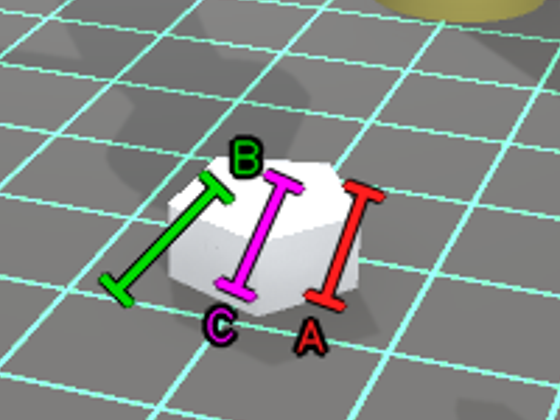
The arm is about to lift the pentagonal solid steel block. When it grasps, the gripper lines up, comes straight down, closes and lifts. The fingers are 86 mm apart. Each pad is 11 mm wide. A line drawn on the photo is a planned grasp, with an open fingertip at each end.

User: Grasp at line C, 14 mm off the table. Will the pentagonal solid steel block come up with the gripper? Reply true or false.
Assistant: true
